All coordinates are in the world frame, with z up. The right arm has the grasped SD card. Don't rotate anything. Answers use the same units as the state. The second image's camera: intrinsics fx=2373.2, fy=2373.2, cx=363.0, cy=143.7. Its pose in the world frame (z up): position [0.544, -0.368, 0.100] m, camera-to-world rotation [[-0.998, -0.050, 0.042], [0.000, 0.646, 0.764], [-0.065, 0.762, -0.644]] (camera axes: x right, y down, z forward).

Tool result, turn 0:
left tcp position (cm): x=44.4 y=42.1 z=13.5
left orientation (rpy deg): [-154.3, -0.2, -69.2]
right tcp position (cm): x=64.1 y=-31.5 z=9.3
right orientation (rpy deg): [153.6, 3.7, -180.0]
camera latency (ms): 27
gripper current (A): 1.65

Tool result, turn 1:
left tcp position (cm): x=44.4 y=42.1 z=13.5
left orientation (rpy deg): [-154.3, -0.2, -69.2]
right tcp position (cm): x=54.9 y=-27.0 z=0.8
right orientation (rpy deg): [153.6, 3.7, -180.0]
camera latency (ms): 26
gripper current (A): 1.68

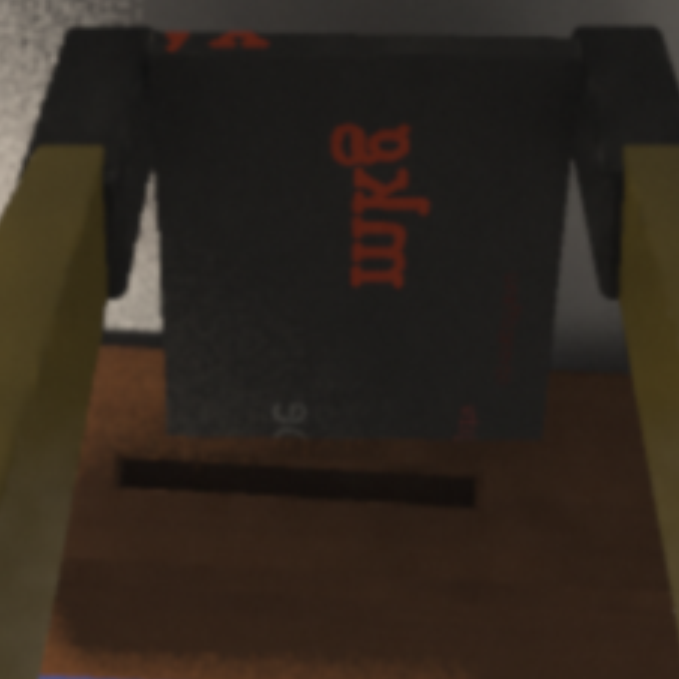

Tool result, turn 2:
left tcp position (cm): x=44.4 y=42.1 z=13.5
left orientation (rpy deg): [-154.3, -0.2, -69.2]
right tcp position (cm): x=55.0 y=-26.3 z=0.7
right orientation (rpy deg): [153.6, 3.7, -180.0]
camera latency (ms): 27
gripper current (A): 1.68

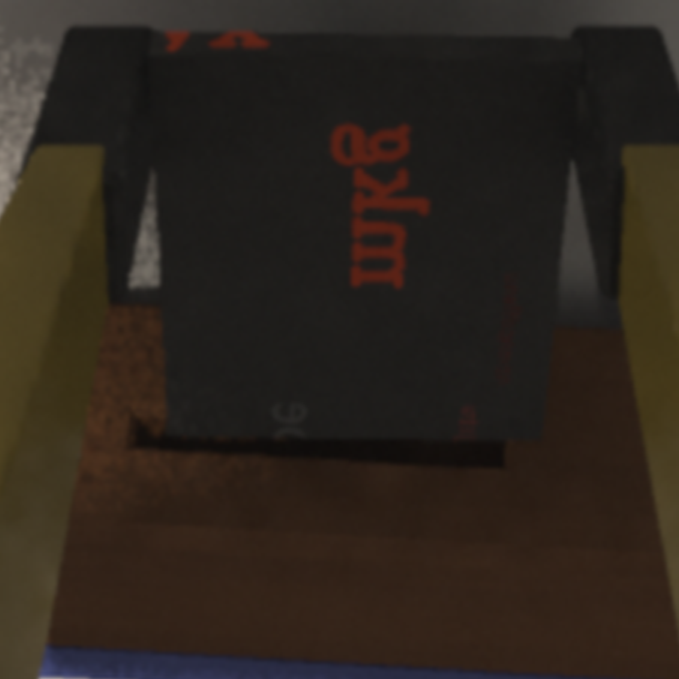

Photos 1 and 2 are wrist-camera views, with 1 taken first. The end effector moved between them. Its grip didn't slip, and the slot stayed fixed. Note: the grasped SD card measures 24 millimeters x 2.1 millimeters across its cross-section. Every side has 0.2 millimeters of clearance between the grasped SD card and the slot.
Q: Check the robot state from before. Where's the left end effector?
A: x=44.4 y=42.1 z=13.5
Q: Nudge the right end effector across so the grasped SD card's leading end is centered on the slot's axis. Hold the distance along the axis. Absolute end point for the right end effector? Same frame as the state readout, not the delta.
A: x=55.2 y=-26.3 z=0.6
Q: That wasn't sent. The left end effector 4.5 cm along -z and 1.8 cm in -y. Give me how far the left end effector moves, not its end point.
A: x=0.0 y=-1.8 z=-4.5
